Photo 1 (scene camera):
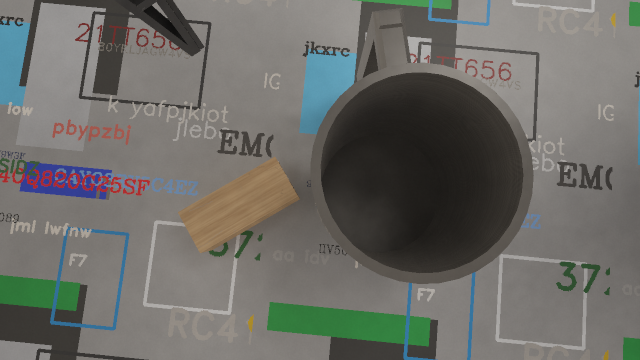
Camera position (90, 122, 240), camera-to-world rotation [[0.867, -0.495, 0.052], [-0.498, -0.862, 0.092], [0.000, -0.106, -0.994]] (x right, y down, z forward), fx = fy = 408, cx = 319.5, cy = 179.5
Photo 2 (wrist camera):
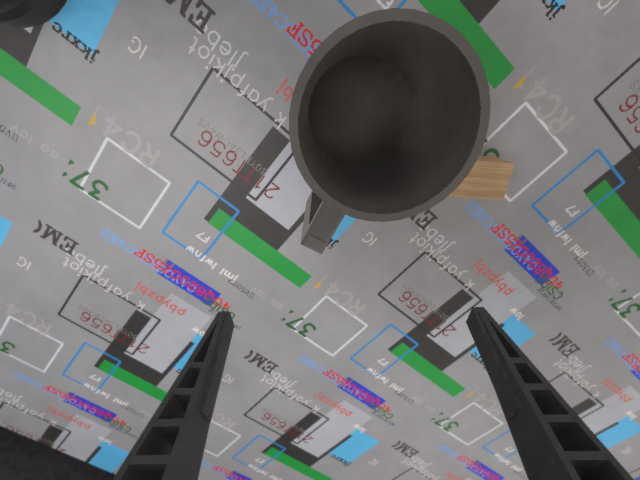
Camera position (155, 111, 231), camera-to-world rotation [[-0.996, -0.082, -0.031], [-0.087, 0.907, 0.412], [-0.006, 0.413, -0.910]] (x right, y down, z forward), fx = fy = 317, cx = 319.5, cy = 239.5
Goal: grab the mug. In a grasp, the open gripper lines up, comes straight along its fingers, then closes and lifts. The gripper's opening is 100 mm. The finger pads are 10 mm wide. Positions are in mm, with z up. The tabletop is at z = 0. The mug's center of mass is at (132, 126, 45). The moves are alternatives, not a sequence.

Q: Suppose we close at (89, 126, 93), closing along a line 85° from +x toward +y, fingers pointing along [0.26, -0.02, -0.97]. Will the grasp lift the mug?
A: No

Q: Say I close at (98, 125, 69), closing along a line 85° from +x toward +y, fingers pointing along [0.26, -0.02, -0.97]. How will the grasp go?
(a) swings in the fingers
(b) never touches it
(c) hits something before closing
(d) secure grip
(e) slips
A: e

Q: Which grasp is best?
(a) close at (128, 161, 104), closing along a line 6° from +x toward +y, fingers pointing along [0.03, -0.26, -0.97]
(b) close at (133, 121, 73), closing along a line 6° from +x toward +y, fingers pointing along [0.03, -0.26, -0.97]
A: (b)

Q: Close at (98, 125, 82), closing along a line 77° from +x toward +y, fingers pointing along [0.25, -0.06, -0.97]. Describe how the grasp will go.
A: It slips out as the fingers close.

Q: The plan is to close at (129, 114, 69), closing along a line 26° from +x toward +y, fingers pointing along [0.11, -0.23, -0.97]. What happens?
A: It's held firmly, and lifts cleanly.

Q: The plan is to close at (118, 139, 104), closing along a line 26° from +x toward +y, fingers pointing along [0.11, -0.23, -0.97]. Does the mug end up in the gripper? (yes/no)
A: no

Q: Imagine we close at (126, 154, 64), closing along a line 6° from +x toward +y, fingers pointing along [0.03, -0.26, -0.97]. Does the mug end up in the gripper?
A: Yes.

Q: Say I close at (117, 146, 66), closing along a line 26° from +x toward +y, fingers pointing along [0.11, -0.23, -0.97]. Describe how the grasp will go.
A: A finger hits the mug on the way in.
